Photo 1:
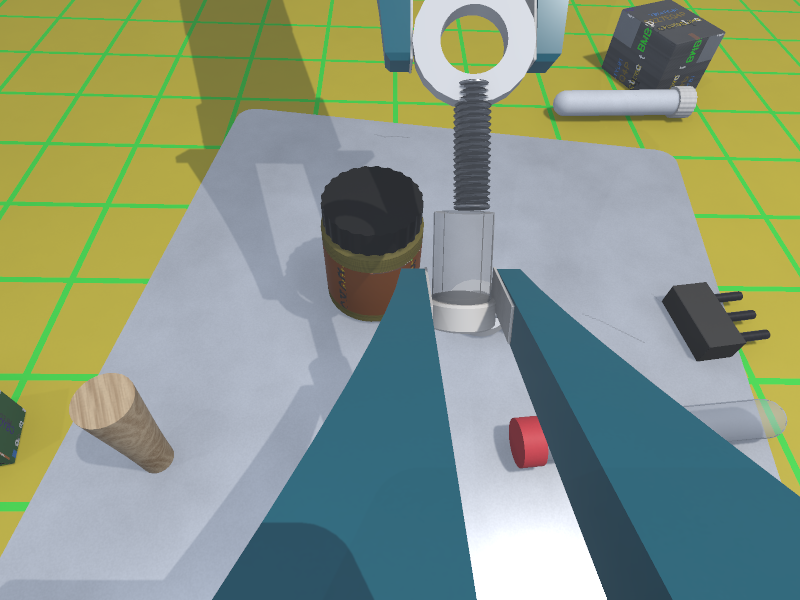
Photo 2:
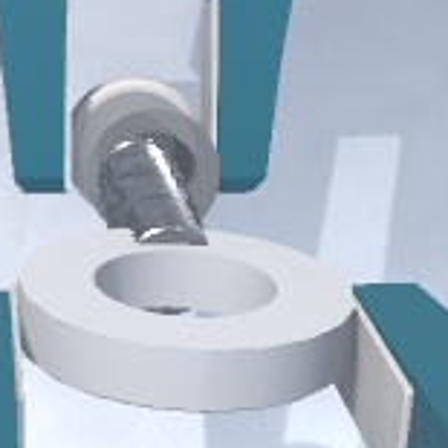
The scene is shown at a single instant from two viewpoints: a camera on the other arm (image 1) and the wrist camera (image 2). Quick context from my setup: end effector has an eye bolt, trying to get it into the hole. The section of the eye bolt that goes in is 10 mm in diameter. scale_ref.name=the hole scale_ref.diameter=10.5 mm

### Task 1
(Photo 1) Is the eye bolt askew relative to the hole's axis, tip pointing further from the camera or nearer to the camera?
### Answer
nearer
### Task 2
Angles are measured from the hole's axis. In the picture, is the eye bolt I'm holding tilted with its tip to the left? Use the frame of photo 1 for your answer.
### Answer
No
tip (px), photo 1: [471, 209]
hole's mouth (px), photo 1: [464, 212]
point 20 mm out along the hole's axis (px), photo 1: [467, 132]
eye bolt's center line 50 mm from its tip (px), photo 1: [473, 11]
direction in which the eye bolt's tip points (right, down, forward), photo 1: [0.00, 1.00, 0.07]
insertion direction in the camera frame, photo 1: [-0.01, 0.97, 0.23]
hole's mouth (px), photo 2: [153, 175]
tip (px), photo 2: [138, 177]
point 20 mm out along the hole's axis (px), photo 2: [173, 202]
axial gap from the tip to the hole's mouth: 0.9 mm
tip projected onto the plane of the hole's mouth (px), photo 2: [137, 176]
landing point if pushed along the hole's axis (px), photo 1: [471, 212]
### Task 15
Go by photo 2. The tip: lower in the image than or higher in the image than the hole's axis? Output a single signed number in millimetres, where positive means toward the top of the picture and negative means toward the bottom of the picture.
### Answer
-0.1
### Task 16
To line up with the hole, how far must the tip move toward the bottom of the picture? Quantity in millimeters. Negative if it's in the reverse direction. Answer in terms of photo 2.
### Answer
-0.1
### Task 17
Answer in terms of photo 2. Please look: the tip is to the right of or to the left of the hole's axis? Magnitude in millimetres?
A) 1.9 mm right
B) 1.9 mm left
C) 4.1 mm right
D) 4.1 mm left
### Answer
B
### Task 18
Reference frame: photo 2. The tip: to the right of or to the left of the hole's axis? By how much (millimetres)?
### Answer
left, 1.9 mm
